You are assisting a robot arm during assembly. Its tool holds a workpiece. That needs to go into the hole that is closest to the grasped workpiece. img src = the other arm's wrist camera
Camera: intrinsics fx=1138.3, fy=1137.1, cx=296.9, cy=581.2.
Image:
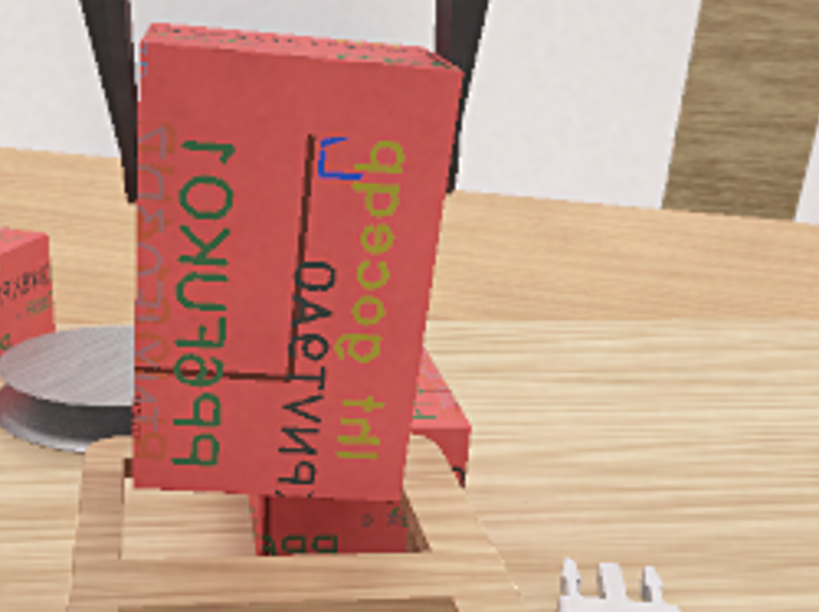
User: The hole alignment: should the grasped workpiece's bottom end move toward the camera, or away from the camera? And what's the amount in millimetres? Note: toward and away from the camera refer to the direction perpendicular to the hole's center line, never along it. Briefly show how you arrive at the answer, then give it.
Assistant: Leading end at [263, 455], hole at [267, 501]
Gap along the axis ≈ 6.0 mm
Pushed straight in, it lands at [263, 478]
Its miss has a component of 23.2 px away from the camera
Scale that way ≈ 1.88 px/mm
Offset = 23.2 / 1.88 = 12.3 mm
Answer: toward, 12.3 mm
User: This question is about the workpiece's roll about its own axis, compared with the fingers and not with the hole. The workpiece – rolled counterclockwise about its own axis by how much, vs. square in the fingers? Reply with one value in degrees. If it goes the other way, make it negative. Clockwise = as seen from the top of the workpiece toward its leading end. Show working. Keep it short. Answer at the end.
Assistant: Across its leading end, its midline runs from [137, 448] to [386, 461]
Square in the fingers, that would run from [137, 448] to [386, 461]
So it's rolled about 0°
Answer: 0
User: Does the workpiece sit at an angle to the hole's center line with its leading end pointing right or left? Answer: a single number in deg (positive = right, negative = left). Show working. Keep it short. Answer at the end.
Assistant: Leading end at [263, 455]
50 mm back along its center line: [280, 239]
If it were straight, that would be at [268, 239]
The difference has a component of 12.2 px right
At about 4.71 px/mm, that's 12.2 / 4.71 = 2.6 mm
Its top leans asin(2.6 / 50) = 3° that way, so its leading end points left
Answer: -3
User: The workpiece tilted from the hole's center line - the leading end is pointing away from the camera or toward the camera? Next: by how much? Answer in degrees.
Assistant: 0°
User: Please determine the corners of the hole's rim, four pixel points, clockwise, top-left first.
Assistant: [123, 457], [388, 453], [432, 551], [120, 559]
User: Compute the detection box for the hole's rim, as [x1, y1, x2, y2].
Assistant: [120, 453, 432, 559]
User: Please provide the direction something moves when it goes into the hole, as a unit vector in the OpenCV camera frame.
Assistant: [-0.04, 0.86, 0.51]
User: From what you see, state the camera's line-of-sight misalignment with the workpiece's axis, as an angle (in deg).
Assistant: 66°
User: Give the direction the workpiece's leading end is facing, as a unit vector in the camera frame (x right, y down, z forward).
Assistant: [-0.09, 0.86, 0.50]
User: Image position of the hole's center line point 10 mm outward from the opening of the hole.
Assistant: [268, 461]
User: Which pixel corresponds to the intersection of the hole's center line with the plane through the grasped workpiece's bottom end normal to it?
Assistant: [267, 477]
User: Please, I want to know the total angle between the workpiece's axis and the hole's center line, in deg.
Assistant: 3°
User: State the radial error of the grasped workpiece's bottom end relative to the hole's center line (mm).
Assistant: 12.4 mm
